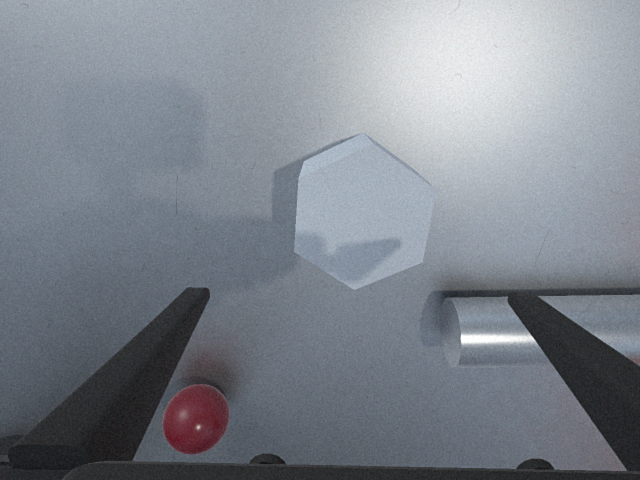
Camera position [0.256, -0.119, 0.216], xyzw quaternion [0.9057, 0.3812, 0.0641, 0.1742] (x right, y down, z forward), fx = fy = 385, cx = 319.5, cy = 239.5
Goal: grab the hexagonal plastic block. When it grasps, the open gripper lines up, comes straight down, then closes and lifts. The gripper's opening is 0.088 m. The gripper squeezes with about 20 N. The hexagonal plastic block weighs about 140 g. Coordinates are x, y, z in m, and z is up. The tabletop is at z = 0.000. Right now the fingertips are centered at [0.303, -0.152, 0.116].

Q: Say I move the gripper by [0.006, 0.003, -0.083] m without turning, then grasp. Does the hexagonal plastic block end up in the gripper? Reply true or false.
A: true

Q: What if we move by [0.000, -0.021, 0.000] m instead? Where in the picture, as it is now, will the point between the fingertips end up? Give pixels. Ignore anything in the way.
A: [309, 336]

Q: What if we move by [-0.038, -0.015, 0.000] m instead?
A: [225, 242]
